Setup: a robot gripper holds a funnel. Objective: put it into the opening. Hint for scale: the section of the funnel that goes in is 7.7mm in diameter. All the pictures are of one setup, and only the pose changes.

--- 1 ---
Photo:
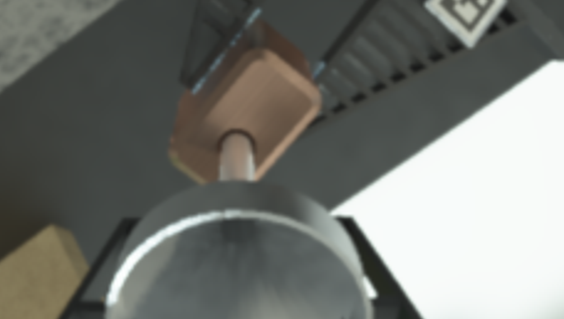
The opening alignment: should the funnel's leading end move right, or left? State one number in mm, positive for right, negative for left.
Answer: 0.0
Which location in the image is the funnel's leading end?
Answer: (236, 147)
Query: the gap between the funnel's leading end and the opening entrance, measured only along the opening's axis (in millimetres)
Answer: 0.1

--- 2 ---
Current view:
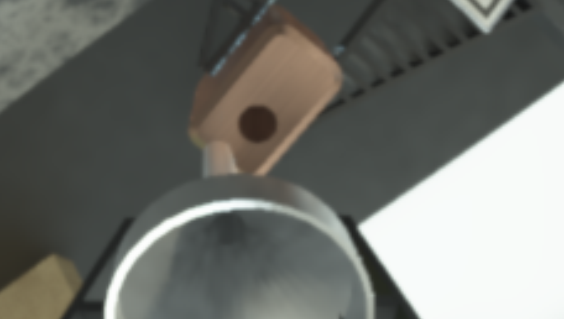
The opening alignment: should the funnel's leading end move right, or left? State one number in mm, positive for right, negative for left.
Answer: 8.8
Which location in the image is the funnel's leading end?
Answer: (217, 153)
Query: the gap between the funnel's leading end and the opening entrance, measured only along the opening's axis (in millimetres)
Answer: 0.3

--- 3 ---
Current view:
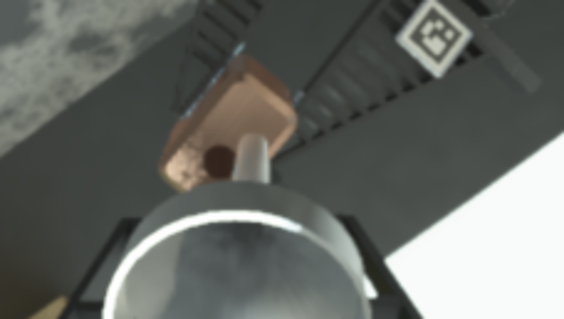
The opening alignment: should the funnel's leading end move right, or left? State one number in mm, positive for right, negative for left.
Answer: -7.8
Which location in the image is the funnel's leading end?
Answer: (253, 146)
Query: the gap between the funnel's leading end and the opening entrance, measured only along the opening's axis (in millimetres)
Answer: 15.4
